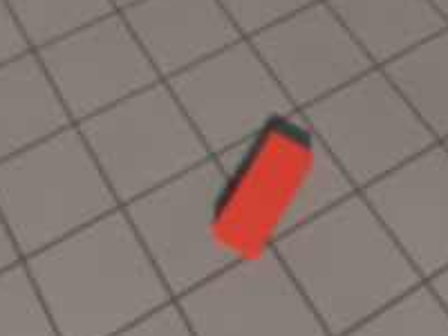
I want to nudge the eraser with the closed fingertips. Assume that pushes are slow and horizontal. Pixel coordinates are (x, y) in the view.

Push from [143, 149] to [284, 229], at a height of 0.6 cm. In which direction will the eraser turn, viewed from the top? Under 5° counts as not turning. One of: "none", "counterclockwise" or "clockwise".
counterclockwise
